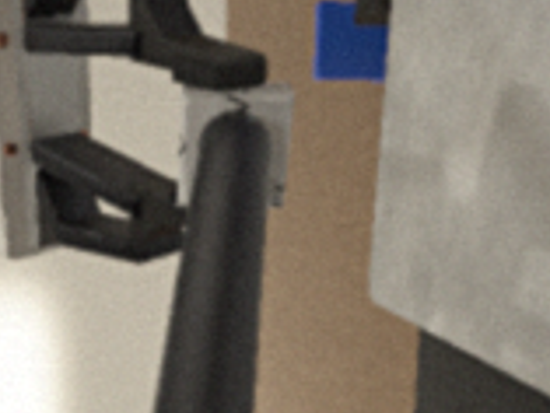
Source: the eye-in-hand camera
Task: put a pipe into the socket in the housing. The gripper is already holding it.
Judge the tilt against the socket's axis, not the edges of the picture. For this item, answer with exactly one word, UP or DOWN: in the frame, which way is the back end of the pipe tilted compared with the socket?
DOWN
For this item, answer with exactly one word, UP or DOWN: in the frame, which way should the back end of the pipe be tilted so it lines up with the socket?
UP
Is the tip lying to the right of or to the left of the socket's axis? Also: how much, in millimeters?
left, 0.1 mm
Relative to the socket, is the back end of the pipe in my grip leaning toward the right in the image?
No
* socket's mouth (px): (235, 148)
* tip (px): (234, 151)
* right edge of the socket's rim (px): (272, 149)
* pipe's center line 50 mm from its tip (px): (220, 272)
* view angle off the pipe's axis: 31°
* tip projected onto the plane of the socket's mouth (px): (234, 147)
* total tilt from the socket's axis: 17°
